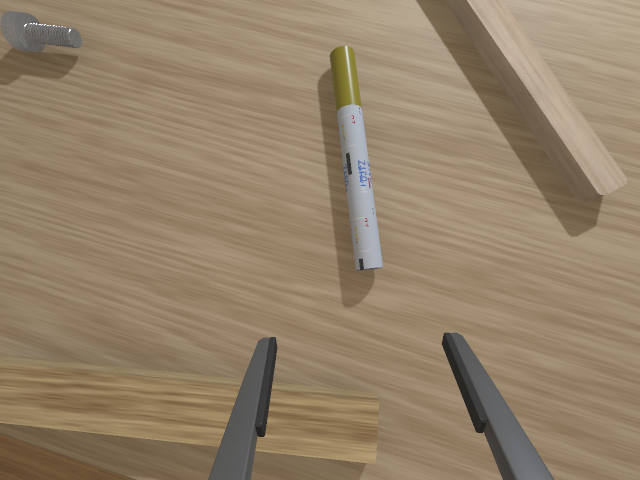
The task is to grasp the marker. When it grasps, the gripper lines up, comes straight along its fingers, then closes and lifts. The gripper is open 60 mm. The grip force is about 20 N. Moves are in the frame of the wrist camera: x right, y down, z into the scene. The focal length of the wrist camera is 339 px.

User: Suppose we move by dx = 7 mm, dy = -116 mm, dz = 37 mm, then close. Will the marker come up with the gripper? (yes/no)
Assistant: no
